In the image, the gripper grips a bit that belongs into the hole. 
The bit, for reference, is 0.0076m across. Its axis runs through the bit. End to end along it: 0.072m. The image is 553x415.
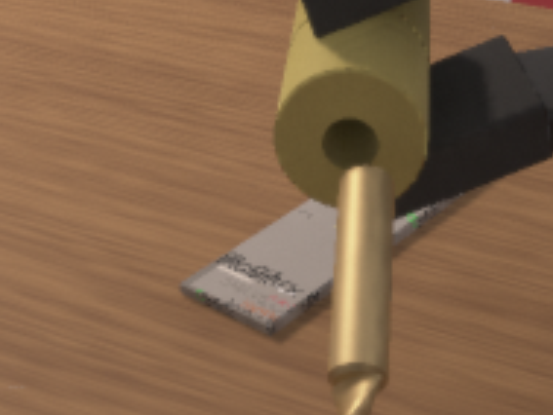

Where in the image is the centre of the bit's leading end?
(367, 181)
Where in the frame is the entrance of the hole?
(350, 144)
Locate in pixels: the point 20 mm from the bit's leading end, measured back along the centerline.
(361, 302)
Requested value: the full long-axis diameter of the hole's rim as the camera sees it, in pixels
57
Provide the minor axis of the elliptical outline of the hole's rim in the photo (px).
51
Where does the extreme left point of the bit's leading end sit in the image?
(345, 180)
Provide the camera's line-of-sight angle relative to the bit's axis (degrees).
47
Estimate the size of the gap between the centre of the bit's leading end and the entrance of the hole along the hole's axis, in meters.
0.006
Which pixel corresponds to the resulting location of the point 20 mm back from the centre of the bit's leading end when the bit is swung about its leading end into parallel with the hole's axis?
(359, 274)
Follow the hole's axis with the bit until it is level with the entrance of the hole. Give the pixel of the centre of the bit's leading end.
(369, 158)
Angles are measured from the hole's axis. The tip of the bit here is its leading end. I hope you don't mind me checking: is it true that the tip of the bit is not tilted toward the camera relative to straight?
No
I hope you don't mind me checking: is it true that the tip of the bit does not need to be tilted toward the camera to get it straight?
Yes
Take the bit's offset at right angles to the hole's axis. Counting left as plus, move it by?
3 mm
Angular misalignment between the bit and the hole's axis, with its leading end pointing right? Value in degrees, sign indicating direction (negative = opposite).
-2
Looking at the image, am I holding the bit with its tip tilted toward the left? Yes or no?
Yes
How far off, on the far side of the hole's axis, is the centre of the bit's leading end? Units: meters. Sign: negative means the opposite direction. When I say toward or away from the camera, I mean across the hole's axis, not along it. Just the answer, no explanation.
0.002
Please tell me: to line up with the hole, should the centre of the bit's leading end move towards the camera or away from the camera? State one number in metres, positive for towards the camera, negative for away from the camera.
0.002
